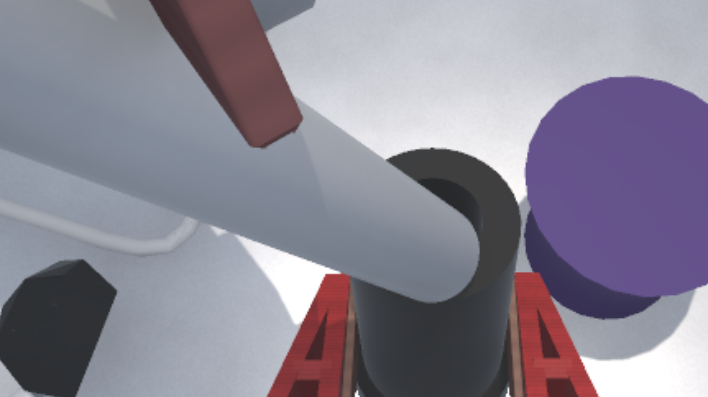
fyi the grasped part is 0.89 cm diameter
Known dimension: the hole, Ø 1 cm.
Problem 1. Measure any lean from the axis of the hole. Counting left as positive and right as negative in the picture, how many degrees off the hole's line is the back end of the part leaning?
20°

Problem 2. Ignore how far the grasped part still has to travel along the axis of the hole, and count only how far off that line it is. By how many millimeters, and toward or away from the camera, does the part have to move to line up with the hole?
5 mm away from the camera.

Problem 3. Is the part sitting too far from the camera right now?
No

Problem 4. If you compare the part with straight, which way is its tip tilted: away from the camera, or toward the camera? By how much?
Away from the camera, 18 degrees
